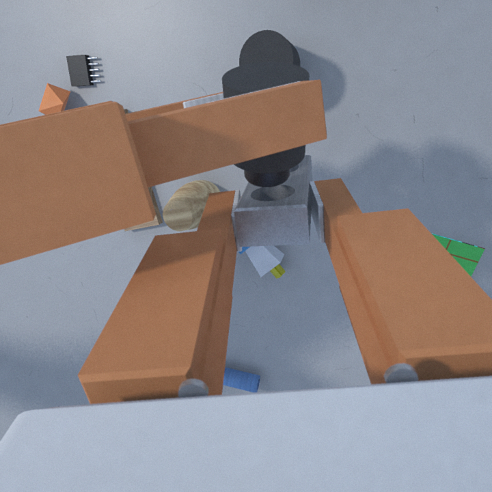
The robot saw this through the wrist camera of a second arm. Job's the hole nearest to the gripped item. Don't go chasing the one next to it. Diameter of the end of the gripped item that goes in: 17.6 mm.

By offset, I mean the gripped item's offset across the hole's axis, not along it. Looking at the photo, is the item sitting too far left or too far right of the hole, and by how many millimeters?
Too far left, 1 mm
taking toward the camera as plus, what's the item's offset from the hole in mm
+3 mm
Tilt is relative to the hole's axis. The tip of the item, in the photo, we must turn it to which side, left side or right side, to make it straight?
right
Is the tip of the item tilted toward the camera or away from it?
away
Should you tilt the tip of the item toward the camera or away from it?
toward
